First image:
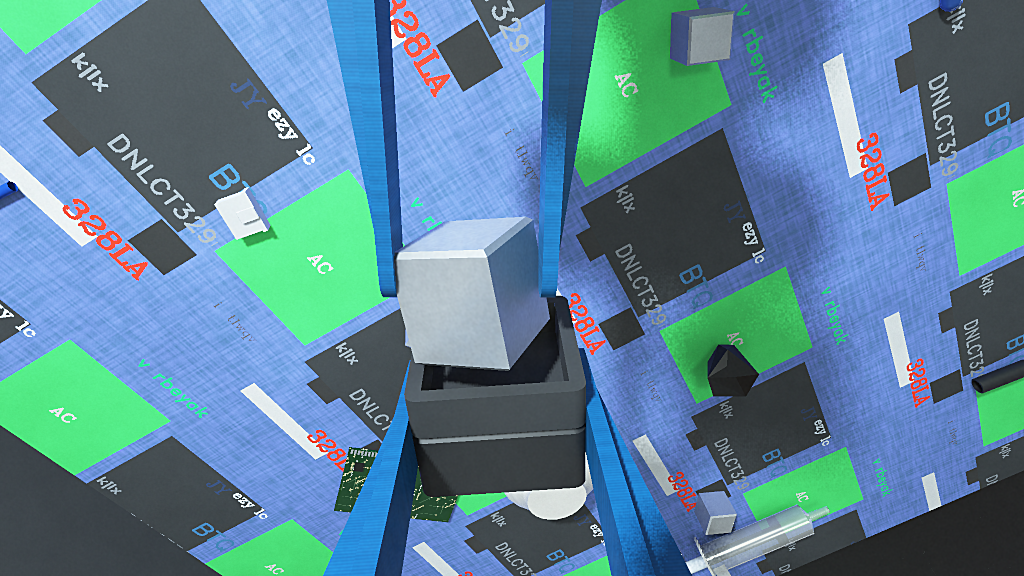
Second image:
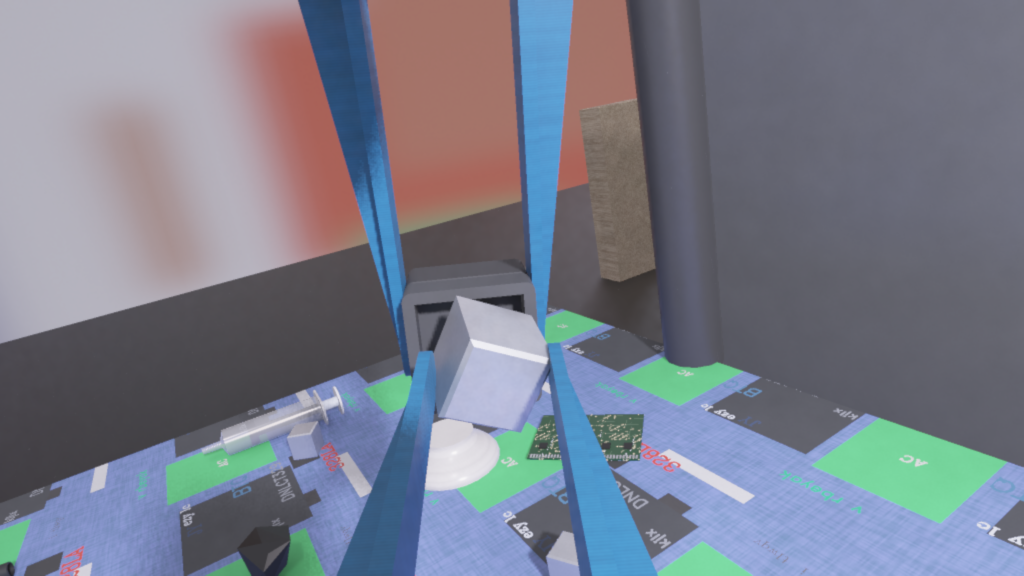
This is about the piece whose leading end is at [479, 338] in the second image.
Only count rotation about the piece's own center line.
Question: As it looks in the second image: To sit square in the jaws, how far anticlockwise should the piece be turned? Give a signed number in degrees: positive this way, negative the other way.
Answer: 26

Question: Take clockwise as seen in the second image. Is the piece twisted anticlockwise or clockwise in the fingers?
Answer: Clockwise

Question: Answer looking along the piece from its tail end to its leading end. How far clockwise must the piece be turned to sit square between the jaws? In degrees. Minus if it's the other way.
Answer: -26

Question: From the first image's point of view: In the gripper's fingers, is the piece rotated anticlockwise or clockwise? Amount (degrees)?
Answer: Clockwise, 26°
